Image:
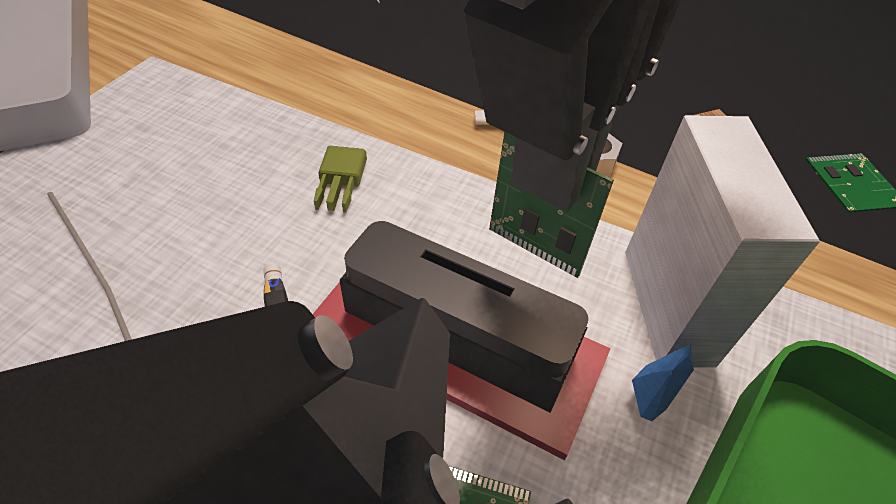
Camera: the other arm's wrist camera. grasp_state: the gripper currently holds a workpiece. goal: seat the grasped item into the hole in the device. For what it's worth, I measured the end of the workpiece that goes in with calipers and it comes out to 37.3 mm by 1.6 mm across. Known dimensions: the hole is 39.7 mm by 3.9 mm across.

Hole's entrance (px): (466, 272)
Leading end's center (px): (533, 252)
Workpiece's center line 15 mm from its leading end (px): (540, 223)
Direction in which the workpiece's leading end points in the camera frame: [-0.06, 0.67, 0.74]
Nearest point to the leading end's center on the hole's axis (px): (470, 233)
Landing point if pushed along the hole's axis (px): (523, 290)

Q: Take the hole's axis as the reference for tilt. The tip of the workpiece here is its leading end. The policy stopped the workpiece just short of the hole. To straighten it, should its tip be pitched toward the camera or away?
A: Its tip should be pitched away from the camera.

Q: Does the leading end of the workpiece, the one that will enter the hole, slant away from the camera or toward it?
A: toward

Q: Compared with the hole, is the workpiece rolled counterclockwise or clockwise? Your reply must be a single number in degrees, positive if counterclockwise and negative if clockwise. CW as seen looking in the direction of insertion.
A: -8

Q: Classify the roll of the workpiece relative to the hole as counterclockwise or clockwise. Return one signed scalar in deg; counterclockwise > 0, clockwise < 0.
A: -8

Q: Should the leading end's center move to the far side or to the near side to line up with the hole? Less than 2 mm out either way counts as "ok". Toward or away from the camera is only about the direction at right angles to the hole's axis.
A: Far side

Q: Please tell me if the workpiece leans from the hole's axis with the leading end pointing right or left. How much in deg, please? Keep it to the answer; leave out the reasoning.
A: 1° left
